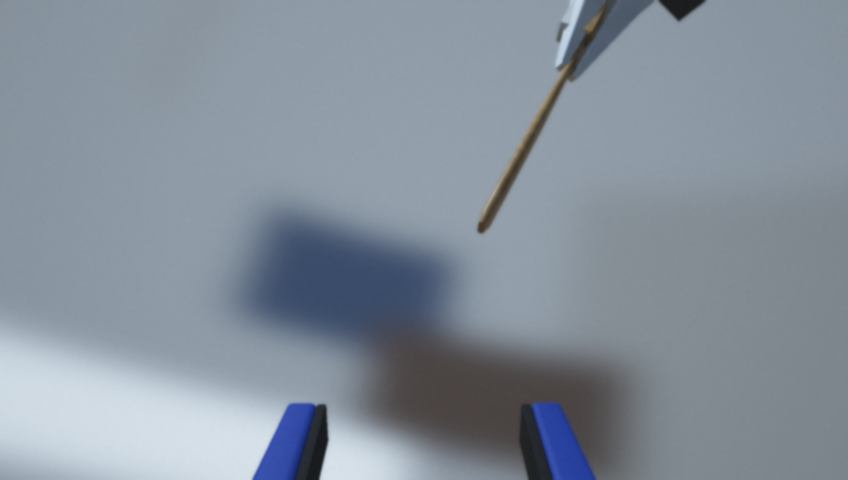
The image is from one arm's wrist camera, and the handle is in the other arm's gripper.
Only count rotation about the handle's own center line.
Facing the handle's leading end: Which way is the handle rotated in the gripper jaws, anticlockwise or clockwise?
Anticlockwise
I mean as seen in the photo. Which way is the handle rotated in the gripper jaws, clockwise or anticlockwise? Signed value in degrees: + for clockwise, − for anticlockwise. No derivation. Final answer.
-29.9
